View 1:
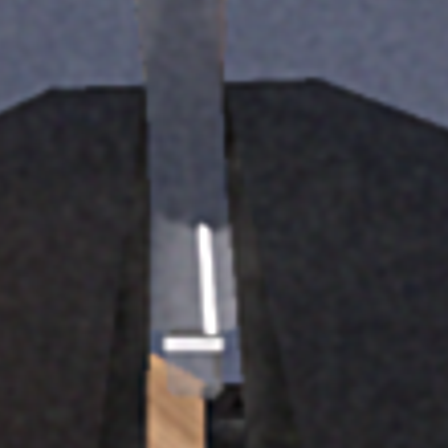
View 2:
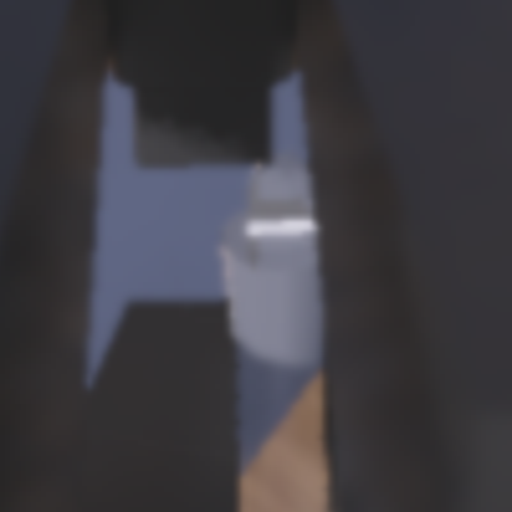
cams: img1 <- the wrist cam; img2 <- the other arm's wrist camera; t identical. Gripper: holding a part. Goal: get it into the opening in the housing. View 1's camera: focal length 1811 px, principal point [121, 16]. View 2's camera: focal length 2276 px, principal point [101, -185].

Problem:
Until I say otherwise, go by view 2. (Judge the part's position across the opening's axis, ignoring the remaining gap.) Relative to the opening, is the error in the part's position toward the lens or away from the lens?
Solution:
Toward the lens
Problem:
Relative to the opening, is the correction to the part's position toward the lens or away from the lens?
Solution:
Away from the lens
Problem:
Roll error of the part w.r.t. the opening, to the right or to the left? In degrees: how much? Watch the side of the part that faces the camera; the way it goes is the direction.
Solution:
Can't tell exactly from this view: somewhere between 9.0° left and 20.0° right. A closer look or another angle would help.
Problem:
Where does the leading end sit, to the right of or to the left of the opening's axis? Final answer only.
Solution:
right
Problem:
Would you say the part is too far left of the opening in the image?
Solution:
No
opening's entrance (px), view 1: [258, 400]
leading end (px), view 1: [195, 391]
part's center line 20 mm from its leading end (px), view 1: [187, 173]
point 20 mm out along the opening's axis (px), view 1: [252, 184]
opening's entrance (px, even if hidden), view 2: [203, 135]
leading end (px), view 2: [281, 160]
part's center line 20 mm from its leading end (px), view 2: [281, 371]
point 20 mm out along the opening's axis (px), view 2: [208, 347]
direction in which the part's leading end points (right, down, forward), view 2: [-0.04, -0.87, -0.49]
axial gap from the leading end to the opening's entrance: 1.5 mm
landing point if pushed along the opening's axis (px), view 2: [281, 143]
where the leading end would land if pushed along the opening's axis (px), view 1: [196, 407]
